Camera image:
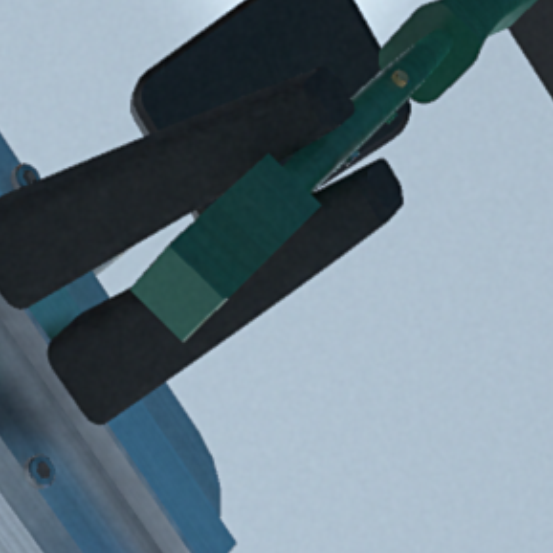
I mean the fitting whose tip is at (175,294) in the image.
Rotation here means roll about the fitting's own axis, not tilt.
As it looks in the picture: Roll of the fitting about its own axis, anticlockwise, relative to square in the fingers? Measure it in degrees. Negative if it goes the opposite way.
16

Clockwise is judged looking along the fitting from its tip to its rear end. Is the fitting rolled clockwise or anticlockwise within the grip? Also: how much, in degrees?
16 degrees anticlockwise
